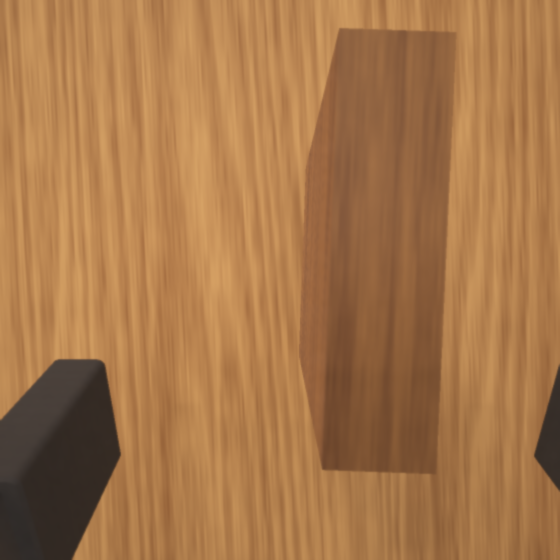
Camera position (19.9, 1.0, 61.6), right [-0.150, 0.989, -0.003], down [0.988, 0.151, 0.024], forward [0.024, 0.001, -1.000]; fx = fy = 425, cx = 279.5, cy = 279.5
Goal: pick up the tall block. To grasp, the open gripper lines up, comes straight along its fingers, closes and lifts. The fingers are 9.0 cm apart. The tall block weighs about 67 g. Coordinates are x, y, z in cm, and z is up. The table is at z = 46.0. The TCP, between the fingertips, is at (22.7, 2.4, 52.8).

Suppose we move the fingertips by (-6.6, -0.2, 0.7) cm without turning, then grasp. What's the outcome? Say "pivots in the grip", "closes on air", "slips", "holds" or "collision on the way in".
holds
